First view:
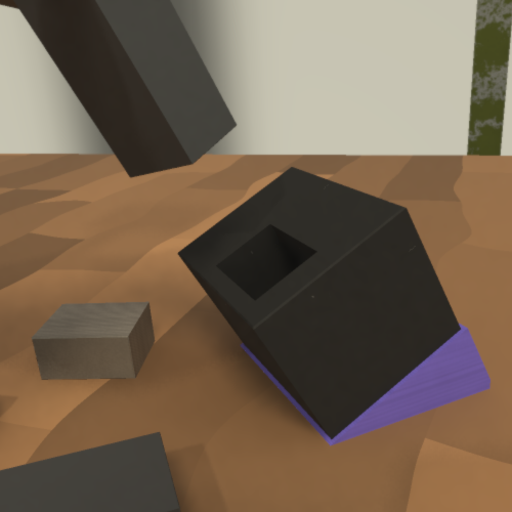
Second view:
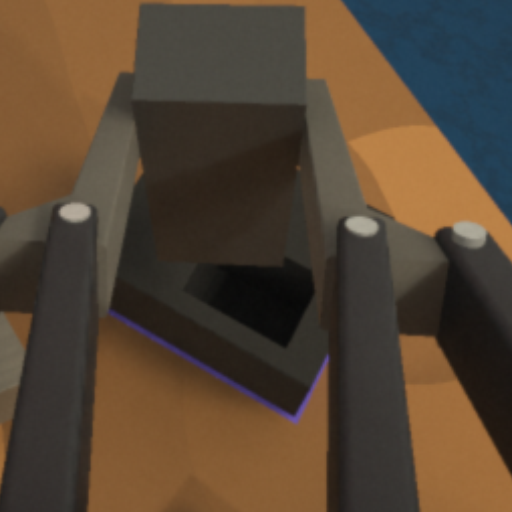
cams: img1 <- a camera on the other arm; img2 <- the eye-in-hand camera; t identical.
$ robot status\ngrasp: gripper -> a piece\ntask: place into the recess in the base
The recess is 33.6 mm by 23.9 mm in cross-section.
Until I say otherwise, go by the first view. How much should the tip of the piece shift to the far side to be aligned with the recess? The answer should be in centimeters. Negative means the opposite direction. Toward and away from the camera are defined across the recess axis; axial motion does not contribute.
-1.01
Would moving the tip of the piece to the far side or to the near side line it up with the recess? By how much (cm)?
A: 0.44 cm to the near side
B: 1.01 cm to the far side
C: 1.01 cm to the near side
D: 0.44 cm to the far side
C
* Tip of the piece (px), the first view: (182, 152)
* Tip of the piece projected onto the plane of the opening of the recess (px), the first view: (247, 252)
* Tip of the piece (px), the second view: (221, 224)
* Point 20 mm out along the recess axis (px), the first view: (232, 210)
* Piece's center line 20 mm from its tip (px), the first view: (146, 92)
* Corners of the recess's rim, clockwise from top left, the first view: (215, 265), (270, 224), (317, 251), (255, 300)
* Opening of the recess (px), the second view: (252, 283)
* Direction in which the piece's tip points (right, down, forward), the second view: [0.08, 0.51, 0.85]
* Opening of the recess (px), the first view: (263, 259)
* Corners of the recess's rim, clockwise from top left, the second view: (221, 222), (323, 276), (286, 349), (182, 290)
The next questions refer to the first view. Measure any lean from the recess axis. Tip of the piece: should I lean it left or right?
Right.
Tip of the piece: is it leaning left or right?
Left.
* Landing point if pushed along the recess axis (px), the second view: (218, 269)
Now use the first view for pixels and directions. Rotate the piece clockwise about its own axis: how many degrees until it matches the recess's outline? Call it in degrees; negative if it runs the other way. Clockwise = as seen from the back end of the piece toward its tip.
27
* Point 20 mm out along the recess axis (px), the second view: (256, 263)
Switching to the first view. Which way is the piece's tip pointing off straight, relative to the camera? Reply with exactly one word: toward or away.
toward
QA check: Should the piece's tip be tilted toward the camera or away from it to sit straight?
The tip should be tilted 3° away from the camera.
